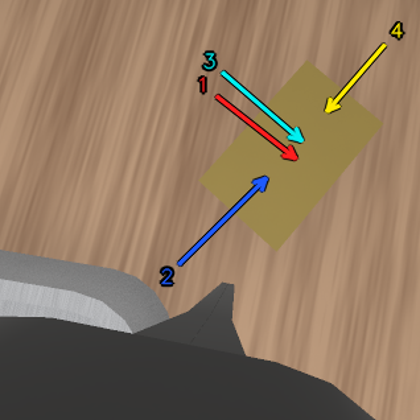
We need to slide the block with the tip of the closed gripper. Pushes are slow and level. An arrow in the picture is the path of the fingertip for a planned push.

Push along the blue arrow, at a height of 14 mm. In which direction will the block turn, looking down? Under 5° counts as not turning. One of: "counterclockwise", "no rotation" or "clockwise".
no rotation
